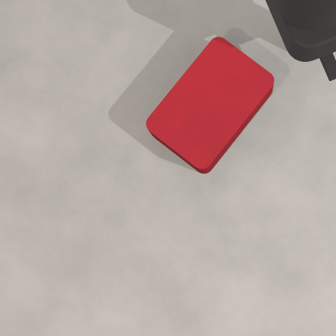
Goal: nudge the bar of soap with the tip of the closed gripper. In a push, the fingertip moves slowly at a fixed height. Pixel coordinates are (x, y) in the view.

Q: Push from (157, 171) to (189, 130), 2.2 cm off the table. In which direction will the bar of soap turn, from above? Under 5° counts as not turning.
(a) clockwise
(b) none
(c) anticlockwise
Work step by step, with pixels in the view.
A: In the view, it goes mostly up.
The center of mass is at (211, 105).
The push's line passes through the center of mass.
Pushing up, through the center of mass, slides it with almost no turn.
Answer: b
